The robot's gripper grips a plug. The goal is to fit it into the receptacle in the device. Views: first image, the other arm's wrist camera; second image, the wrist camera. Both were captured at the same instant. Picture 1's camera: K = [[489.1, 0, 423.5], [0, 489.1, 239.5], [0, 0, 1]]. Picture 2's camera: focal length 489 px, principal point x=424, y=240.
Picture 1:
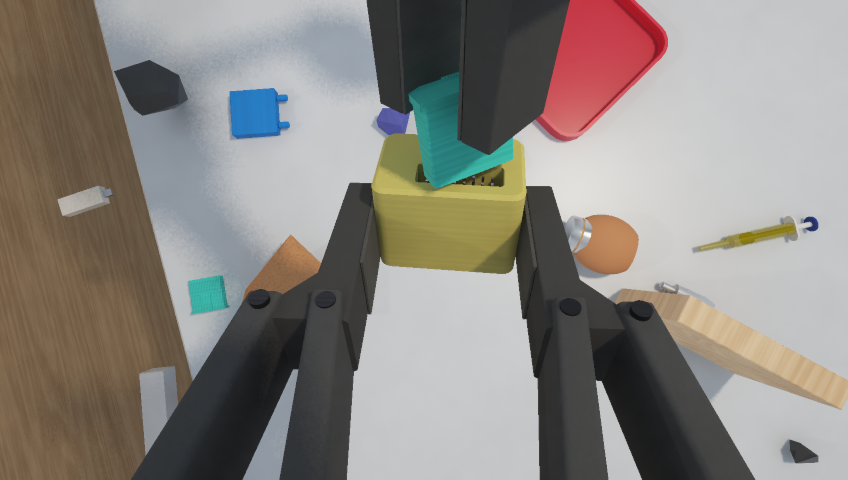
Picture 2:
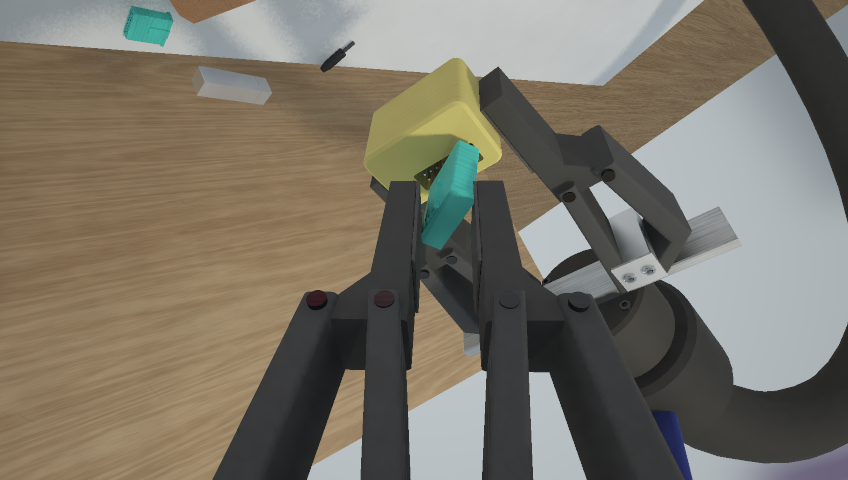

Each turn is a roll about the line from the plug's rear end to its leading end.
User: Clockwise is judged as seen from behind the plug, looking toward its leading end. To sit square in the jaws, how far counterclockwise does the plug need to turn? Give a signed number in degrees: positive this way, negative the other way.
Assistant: 25

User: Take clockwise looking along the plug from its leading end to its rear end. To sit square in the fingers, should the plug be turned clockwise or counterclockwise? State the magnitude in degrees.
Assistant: 25 degrees clockwise

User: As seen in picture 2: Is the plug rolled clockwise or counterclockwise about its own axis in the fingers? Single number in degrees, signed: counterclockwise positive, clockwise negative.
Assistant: -25
